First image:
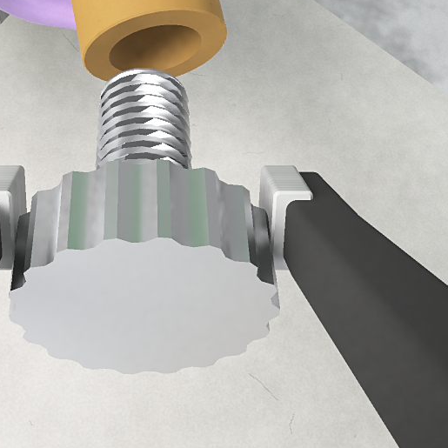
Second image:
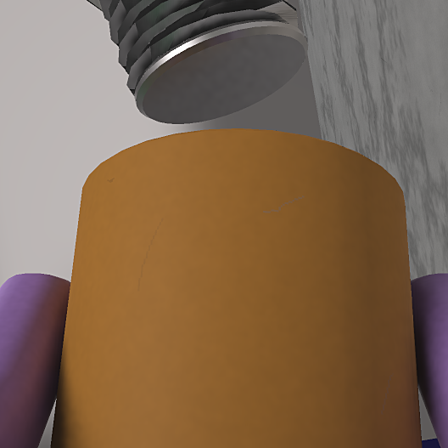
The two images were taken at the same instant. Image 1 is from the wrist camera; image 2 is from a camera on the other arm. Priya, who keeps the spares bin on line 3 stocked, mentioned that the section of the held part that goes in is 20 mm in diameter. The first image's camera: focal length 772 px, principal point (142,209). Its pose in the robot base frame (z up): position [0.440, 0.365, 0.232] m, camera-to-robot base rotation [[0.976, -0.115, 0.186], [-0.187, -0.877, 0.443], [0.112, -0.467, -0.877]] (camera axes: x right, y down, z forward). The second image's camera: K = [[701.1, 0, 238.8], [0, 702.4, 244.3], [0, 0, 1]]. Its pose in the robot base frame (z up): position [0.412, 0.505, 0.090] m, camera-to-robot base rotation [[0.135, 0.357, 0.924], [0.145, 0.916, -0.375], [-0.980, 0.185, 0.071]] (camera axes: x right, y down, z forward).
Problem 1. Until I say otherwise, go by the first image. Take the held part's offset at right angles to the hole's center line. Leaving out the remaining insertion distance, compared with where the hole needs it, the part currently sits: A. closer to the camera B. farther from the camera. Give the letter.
A
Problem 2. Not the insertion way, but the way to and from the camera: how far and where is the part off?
3 mm too close to the camera
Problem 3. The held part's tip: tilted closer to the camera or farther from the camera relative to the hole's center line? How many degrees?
Farther, 22 degrees
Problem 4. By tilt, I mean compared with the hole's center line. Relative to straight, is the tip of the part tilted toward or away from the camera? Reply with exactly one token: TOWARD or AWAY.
AWAY
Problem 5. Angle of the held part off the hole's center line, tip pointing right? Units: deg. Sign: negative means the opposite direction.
8
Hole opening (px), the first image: (155,50)
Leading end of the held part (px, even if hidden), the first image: (143,98)
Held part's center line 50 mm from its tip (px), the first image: (143,294)
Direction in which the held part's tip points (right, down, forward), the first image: [0.00, -0.79, 0.61]
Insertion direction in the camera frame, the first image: [-0.19, -0.94, 0.28]
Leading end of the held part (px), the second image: (224,83)
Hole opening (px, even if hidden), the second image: (242,210)
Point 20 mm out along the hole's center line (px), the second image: (246,55)
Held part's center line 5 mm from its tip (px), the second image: (209,42)
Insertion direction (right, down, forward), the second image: [-0.03, 0.93, -0.38]
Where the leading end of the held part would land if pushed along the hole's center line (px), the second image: (220,188)
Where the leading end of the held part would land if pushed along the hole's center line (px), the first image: (133,49)
